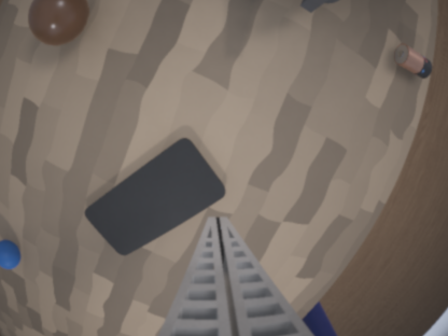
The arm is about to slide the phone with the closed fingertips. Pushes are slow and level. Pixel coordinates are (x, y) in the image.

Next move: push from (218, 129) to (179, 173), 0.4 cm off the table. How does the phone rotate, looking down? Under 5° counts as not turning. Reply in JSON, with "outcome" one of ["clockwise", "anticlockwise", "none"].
{"outcome": "none"}
